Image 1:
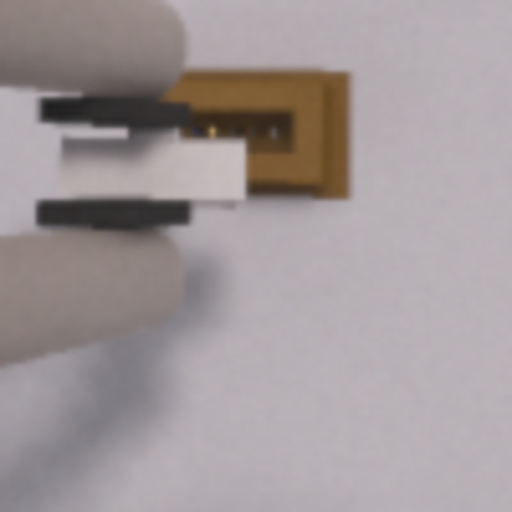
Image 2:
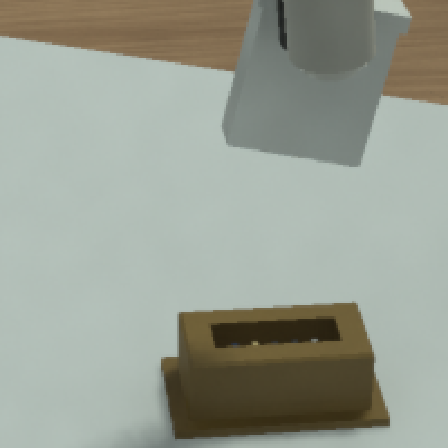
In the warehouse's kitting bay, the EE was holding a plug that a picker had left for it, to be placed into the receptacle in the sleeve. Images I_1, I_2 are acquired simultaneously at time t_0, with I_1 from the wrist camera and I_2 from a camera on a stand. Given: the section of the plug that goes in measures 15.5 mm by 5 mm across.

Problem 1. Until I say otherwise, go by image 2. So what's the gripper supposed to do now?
Swing the plug's tail end 12 degrees left and 7 degrees closer to the camera, pivoting on its leading end. Shift the plug 0.7 mm left and 6.0 mm farther from the camera. Then push it straight in.
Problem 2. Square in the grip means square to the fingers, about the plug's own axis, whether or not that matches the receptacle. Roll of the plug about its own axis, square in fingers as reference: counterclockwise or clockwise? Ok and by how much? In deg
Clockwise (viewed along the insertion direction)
Clockwise, 1 degree
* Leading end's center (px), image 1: [161, 183]
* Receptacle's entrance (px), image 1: [230, 132]
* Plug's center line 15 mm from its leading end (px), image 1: [155, 171]
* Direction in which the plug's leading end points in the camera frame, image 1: [-0.12, 0.06, 0.99]
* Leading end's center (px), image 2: [289, 148]
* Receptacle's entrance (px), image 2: [275, 332]
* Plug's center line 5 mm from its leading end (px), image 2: [300, 108]
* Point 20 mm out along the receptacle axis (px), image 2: [281, 191]
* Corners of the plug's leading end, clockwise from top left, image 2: [220, 128], [350, 151], [358, 169], [226, 146]
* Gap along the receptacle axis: 28.9 mm
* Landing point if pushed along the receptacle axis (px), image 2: [280, 359]
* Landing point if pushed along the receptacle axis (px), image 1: [227, 181]
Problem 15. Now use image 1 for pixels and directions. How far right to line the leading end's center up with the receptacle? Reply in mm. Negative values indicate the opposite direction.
0.4
